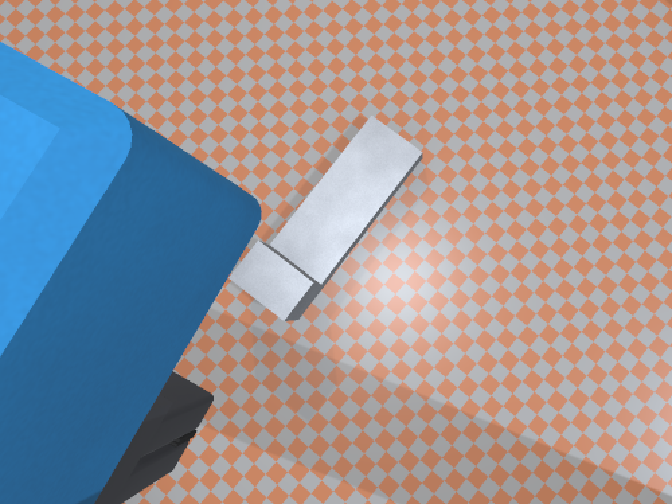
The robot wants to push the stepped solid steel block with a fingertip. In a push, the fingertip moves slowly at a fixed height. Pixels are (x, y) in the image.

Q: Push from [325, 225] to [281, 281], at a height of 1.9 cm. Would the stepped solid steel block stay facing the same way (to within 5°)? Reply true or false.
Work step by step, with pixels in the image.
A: In the image, it goes mostly down.
The center of mass is at [320, 233].
The push's line passes through the center of mass.
Pushing down, through the center of mass, slides it with almost no turn.
Answer: true
